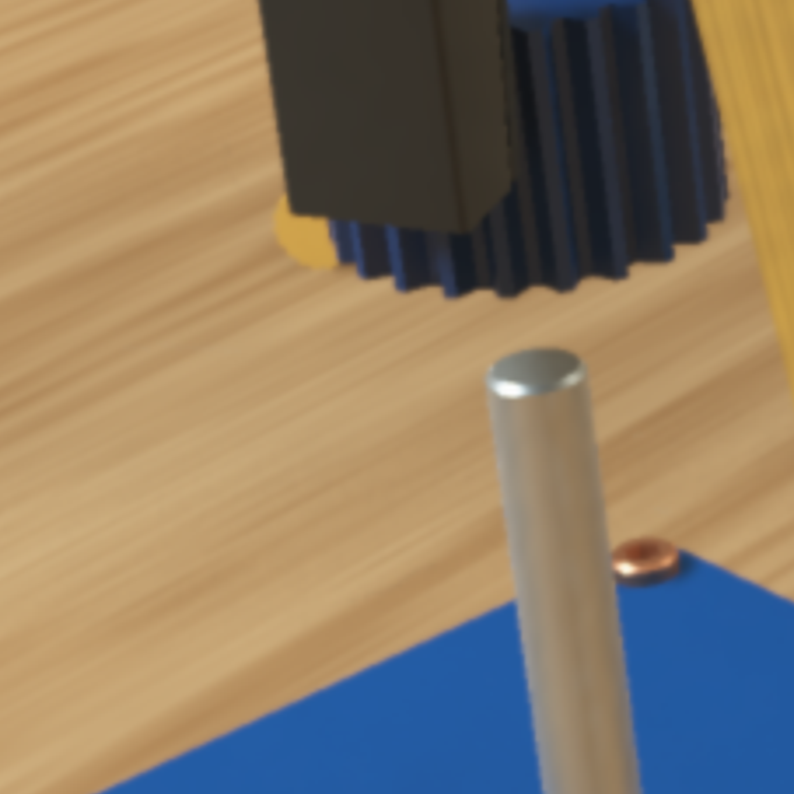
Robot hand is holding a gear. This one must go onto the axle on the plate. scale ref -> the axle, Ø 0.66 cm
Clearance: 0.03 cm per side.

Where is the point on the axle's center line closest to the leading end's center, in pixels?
(515, 221)
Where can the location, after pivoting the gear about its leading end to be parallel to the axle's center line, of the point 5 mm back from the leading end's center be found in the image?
(520, 144)
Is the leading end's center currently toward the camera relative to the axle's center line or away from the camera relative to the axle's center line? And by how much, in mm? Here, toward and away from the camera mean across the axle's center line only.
0 mm
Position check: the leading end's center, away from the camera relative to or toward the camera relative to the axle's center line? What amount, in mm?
0 mm
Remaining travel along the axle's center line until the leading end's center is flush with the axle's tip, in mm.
10 mm
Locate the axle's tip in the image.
(535, 366)
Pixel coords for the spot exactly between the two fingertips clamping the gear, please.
(511, 90)
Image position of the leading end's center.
(530, 218)
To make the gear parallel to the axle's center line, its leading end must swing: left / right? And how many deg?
Right, 0.3°
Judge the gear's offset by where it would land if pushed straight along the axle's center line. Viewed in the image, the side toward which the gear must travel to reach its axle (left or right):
Left
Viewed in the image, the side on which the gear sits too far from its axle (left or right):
Right
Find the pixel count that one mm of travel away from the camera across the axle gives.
6.5
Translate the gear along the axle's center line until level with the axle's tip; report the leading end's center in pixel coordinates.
(549, 364)
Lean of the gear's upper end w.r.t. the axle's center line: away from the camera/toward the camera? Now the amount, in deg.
Away, 0.6°
